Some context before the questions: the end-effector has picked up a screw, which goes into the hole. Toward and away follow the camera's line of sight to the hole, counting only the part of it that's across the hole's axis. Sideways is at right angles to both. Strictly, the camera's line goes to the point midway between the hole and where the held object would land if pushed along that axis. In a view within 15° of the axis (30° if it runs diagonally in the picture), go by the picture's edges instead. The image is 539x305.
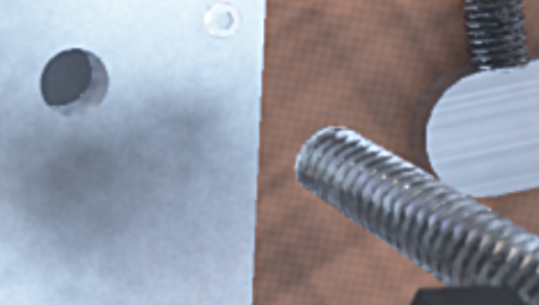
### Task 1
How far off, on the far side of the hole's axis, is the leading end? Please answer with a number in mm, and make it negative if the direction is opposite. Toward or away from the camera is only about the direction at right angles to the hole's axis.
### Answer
+22

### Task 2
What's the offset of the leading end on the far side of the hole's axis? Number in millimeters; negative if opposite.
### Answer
+22

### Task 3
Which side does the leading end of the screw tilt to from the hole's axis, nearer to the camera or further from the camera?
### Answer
Nearer

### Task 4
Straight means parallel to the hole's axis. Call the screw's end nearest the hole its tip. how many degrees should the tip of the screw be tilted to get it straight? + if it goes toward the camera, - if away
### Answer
-16°

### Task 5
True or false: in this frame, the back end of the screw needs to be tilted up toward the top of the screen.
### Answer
True

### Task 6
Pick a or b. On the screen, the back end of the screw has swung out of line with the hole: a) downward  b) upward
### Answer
a
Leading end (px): (325, 157)
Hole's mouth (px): (74, 82)
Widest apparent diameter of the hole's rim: 70 px
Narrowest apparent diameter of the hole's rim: 67 px
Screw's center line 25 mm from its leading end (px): (523, 281)

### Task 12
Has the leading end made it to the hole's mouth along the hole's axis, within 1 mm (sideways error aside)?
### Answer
No
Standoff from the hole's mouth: 17 mm
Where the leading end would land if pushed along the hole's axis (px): (251, 123)
